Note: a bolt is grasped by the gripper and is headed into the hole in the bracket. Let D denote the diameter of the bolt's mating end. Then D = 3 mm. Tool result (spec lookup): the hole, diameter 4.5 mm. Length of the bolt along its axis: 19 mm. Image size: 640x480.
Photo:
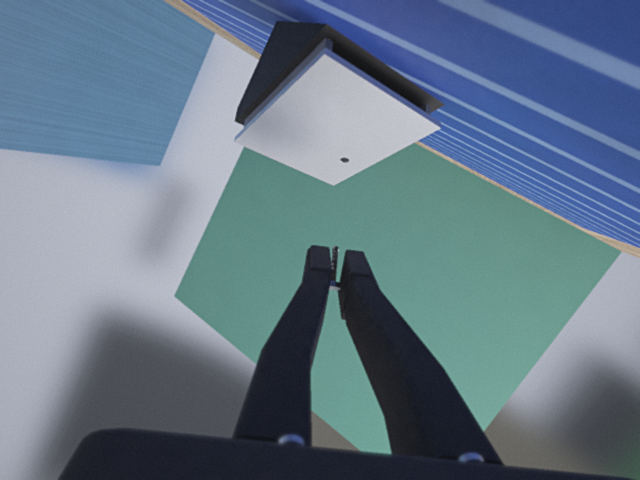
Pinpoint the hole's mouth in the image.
(344, 160)

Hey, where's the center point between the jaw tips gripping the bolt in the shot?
(333, 270)

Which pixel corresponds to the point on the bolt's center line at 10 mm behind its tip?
(333, 268)

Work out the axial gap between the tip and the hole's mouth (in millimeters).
43.3

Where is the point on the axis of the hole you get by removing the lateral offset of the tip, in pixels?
(337, 244)

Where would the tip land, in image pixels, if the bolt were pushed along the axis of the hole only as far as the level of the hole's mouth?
(342, 164)

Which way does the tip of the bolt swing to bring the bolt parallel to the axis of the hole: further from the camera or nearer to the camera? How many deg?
0.0 deg

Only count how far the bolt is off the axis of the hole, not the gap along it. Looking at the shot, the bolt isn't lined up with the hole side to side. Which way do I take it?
Right

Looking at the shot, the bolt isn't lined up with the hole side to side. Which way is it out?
Left

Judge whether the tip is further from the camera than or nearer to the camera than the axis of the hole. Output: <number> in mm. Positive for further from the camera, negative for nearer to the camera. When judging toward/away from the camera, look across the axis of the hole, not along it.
3.8

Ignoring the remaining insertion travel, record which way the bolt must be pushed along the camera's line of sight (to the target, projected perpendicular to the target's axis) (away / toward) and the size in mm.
Toward, 3.8 mm

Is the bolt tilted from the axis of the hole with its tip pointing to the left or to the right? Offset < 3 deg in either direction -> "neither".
neither

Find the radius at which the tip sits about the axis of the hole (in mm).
3.9
